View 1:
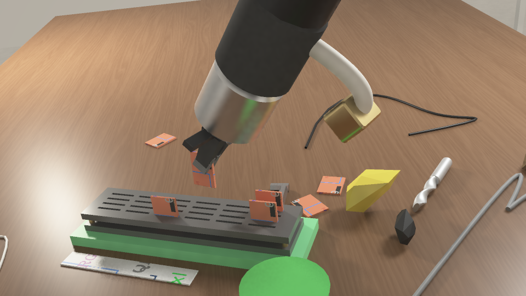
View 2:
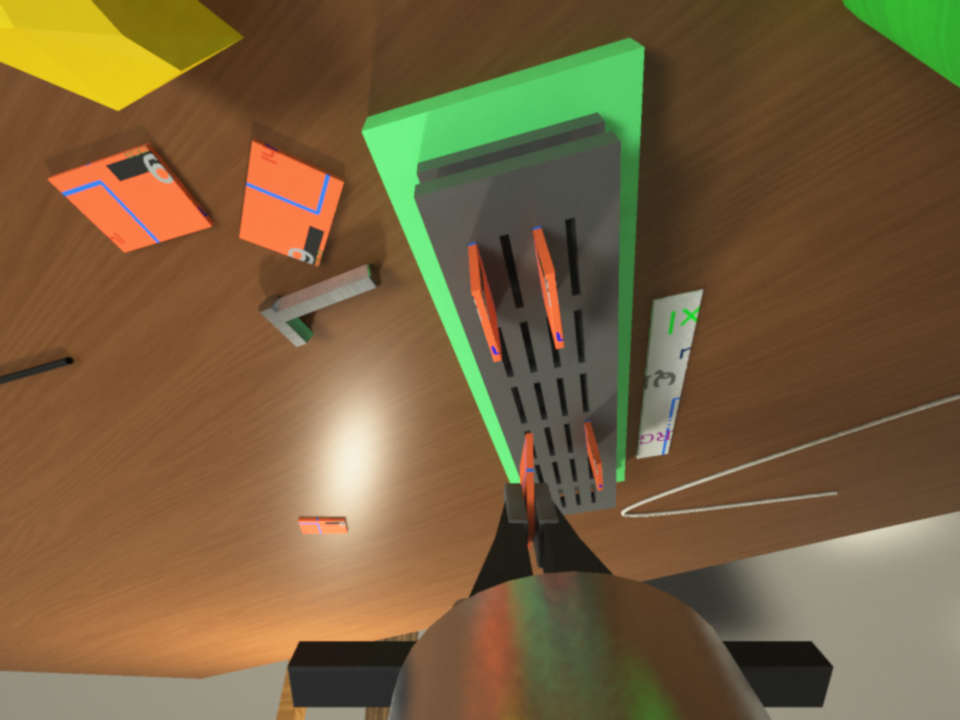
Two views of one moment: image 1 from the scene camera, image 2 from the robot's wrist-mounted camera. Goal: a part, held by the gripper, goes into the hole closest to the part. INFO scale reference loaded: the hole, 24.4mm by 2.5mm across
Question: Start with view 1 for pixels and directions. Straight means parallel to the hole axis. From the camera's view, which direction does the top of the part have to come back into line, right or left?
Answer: Left
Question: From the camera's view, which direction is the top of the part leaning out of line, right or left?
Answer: Right
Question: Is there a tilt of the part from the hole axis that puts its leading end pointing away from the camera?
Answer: no
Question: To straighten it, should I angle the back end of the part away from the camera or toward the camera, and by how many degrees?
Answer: Toward the camera, 7 degrees
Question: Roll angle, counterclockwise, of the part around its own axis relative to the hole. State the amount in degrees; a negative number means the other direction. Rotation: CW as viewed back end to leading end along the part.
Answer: -14
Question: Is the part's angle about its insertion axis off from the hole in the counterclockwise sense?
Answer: No.
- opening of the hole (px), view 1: [208, 203]
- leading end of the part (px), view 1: [205, 185]
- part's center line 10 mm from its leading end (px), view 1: [203, 175]
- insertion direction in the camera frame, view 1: [0.09, 0.88, 0.46]
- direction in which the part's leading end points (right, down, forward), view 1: [0.08, 0.94, 0.34]
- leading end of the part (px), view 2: [526, 449]
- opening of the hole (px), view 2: [519, 406]
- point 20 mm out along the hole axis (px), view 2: [526, 453]
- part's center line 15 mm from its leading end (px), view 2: [526, 492]
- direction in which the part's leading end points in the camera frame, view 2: [0.06, -0.77, 0.63]
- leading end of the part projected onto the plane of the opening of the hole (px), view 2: [519, 406]
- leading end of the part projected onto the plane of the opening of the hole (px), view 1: [208, 203]
